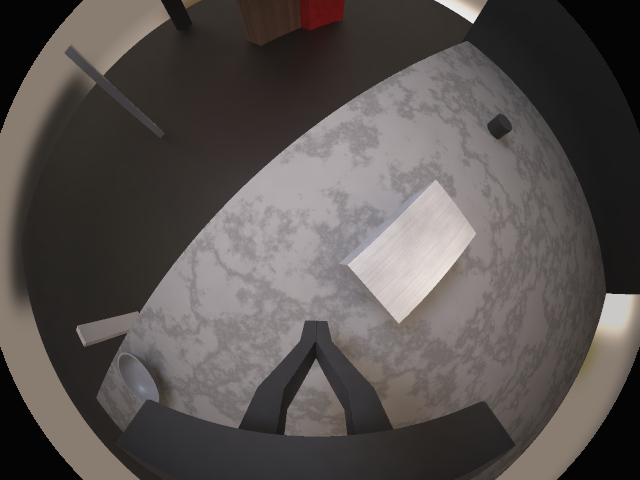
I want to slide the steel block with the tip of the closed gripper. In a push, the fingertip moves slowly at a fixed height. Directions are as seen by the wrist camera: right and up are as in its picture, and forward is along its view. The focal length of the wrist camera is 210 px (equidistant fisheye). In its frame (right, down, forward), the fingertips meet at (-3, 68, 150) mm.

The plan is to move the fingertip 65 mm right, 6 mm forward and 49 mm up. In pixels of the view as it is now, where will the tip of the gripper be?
(399, 264)

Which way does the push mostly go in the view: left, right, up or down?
right

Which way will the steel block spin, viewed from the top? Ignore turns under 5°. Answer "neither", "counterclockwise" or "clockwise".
neither

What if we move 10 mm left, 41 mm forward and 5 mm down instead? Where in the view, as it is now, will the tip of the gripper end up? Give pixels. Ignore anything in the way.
(305, 316)

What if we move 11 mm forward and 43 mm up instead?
(316, 272)

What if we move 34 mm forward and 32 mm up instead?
(316, 280)

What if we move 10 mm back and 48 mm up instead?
(315, 269)

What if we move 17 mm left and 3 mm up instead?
(293, 326)

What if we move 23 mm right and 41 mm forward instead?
(341, 311)

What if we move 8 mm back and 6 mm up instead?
(315, 327)

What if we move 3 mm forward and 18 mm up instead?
(316, 306)
